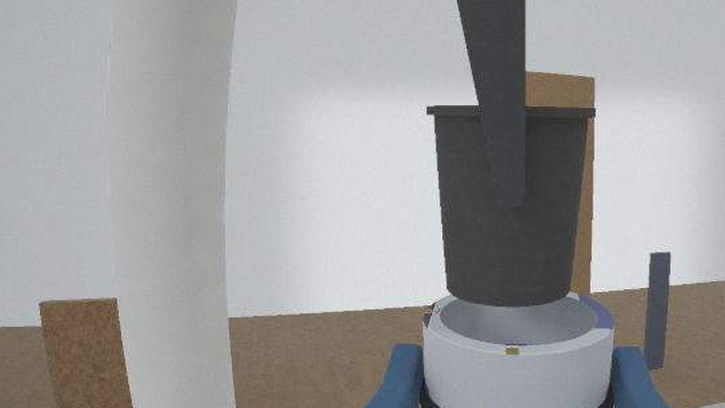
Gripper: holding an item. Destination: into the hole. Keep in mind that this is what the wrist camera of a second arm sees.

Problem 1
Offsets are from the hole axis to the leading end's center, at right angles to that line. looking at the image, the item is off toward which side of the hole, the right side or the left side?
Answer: the left side
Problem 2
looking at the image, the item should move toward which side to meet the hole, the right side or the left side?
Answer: the right side
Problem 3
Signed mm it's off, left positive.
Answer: 3 mm
